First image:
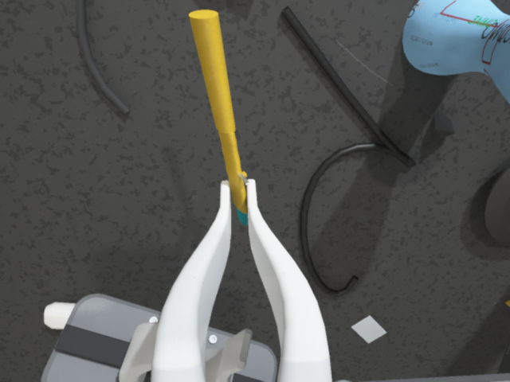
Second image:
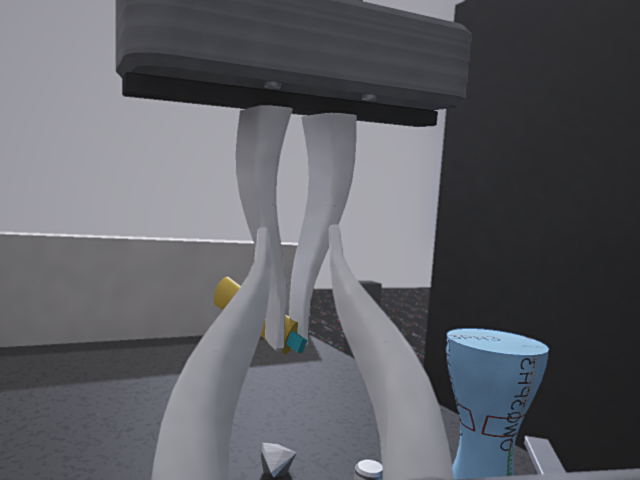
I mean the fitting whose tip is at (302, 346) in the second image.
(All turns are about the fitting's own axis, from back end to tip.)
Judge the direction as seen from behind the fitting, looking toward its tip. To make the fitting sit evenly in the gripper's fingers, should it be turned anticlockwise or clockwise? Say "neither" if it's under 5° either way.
Clockwise

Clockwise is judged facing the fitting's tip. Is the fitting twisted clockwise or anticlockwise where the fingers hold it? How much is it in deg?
Clockwise, 22°

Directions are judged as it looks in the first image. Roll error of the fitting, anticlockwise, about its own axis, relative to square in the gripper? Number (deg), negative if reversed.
+22
